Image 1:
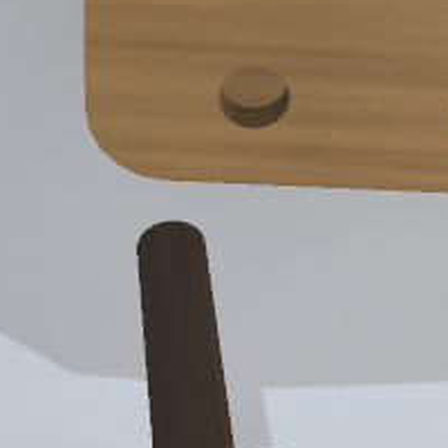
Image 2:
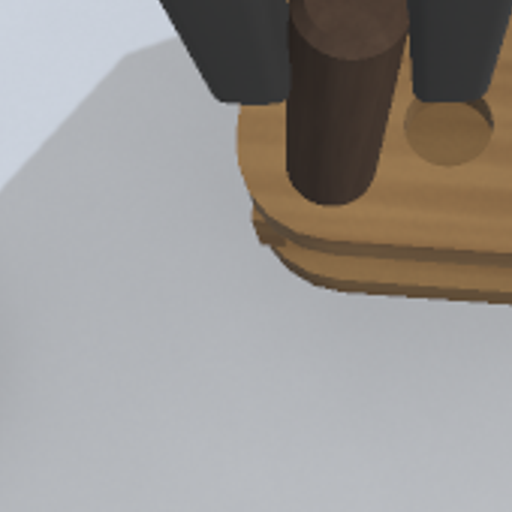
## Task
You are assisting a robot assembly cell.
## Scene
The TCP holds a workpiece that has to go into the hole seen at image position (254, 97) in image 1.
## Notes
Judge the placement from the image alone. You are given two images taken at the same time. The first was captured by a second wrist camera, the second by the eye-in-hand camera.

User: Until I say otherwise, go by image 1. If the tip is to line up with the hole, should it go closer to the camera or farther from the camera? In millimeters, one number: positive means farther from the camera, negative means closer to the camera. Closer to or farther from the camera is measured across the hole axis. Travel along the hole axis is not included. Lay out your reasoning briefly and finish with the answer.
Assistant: Image 1: tip at [170, 241], hole at [254, 97]
Image 2: tip at [331, 164], hole at [448, 124]
Let g be the gap along the axis, d the offset away from image 1's camera, and s the offset to the right in image 1
s ≈ -11.1 mm
In image 1 it looks 19.1 mm out along the axis: 0.49 g + 0.87 d + 0.05 s = 19.1
In image 2 it looks -3.6 mm out along the axis: 0.35 g - 0.93 d - 0.09 s = -3.6
Solving: g = 18.8 mm, d = 12.0 mm
Answer: -12.0

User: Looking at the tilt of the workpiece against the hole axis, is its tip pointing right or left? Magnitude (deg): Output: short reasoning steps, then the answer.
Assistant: Tip at [170, 241]
30 mm back along its center line: [189, 408]
If it were straight, that would be at [160, 391]
The difference has a component of 28.1 px right
At about 8.54 px/mm, that's 28.1 / 8.54 = 3.3 mm
Its rear end leans asin(3.3 / 30) = 6° that way, so its tip points left
Answer: Left, 6 degrees

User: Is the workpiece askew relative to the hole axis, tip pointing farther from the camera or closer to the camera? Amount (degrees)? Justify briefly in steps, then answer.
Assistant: If it were straight, the workpiece would be seen about 35° from end-on
It's seen about 41° from end-on
Its rear end leans 41 - 35 = 6° farther from the camera, so its tip points closer to the camera
Answer: Closer, 6 degrees
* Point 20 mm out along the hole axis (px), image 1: [256, 173]
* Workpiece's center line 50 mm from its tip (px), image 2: [349, 14]
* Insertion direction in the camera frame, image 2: [0.01, 0.36, 0.93]
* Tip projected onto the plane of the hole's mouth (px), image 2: [343, 219]
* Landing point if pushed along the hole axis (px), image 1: [175, 166]

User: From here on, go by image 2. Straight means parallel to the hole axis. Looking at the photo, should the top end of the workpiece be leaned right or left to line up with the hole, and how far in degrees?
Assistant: Left, 5°

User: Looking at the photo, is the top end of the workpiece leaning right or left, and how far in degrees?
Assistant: Right, 5°
